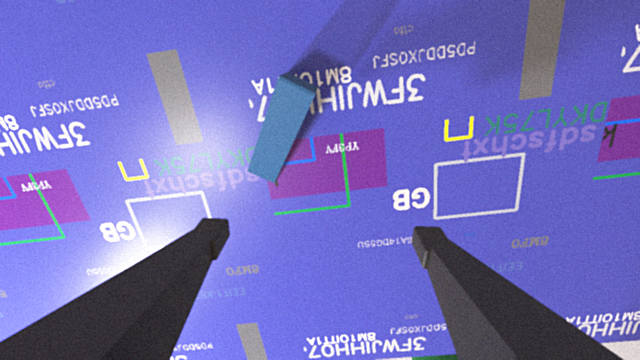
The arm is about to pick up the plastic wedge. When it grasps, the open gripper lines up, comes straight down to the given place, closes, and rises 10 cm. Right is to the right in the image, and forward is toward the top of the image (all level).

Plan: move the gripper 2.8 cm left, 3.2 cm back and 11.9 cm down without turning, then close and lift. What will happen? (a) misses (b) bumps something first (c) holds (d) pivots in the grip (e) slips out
a

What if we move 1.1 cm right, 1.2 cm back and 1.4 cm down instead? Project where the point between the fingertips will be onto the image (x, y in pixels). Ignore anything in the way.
[345, 237]

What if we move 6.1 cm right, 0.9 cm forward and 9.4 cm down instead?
[415, 143]

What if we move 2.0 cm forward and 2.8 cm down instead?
[322, 158]

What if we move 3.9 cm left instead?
[221, 229]

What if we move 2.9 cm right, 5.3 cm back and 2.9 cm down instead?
[374, 287]

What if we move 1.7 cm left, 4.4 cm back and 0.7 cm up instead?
[280, 327]

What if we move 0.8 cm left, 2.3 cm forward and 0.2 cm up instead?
[297, 177]

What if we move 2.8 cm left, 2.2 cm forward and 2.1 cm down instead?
[257, 159]
